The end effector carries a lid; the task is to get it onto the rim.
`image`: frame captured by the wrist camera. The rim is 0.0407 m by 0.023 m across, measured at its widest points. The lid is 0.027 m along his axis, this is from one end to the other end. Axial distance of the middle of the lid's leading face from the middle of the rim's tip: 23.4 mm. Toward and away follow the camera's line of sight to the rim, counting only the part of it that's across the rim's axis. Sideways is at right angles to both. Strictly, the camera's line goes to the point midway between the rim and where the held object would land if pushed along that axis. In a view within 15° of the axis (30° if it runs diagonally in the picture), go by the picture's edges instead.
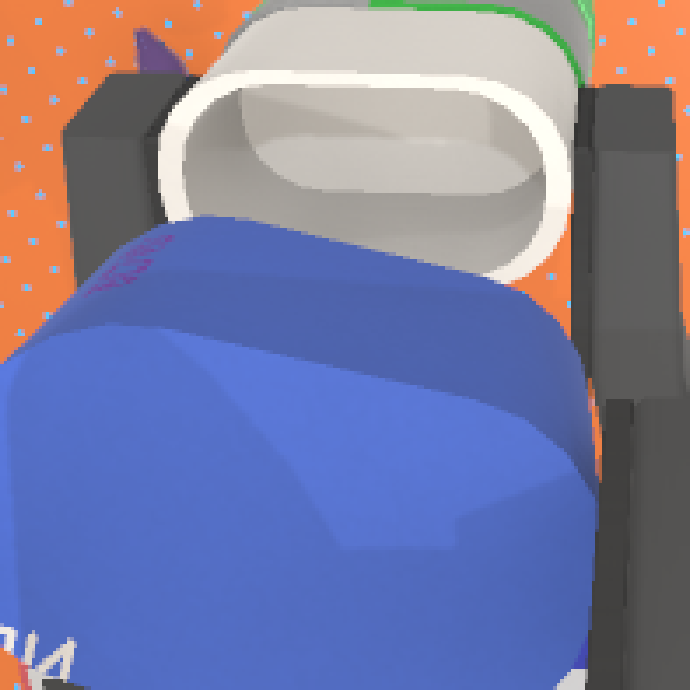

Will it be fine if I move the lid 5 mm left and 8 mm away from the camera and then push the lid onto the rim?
Not yet. That move goes the wrong way. Swing the lid's rear end 9.9° away from the camera, pivoting on its leading end. Turn it 14.3° counterclockwise, as seen from its rear end. Move the lid 5 mm left and 8 mm toward the camera. Then guide it straight on.

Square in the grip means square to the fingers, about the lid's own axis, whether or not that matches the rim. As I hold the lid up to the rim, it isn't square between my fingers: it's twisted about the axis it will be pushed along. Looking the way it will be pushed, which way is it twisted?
Clockwise
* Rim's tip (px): (365, 183)
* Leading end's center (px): (333, 390)
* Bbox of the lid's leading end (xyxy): [69, 214, 587, 555]
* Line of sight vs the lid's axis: 23.0°
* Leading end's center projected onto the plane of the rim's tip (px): (379, 269)
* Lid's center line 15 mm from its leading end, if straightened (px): (293, 494)
